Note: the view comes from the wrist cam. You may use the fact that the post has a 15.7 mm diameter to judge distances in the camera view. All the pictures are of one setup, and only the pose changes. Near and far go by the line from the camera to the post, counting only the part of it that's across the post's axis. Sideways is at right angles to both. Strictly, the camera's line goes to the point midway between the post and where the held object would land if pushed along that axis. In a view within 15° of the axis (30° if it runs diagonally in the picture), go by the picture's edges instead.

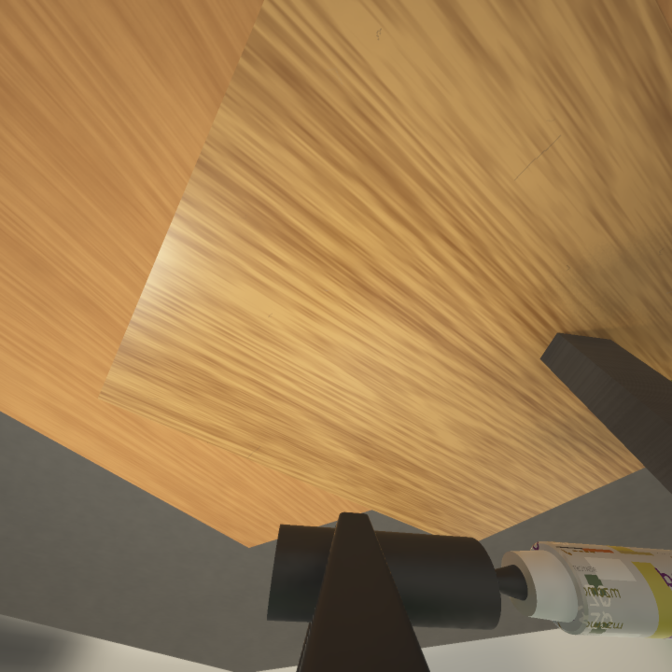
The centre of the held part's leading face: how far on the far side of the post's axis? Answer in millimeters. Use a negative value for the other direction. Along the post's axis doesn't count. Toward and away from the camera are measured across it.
0.0
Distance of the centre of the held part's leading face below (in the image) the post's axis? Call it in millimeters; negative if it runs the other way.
0.0
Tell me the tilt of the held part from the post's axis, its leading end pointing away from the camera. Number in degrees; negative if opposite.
0

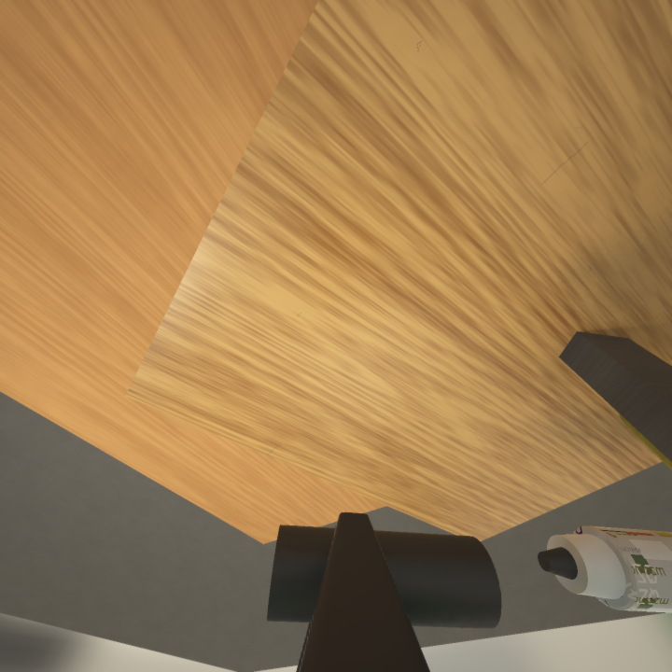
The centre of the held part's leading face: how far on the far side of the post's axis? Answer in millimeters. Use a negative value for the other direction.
-2.0
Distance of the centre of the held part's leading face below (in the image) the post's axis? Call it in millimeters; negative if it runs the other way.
4.9
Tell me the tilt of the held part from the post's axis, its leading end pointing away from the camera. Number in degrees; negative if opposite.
-1
